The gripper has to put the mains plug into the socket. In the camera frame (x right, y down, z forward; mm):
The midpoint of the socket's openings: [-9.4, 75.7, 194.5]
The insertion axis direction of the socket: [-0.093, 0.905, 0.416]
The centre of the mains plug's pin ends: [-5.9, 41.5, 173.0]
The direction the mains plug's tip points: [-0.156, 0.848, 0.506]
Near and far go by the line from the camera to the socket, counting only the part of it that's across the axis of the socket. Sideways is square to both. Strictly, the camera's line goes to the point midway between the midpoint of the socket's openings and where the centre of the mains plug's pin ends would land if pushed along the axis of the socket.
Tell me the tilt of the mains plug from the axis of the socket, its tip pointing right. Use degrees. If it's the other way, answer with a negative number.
-4
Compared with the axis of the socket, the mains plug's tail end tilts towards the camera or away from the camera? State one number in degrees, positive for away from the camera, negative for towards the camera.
-6
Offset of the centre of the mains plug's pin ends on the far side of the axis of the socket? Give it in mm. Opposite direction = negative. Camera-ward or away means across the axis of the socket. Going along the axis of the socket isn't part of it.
-5
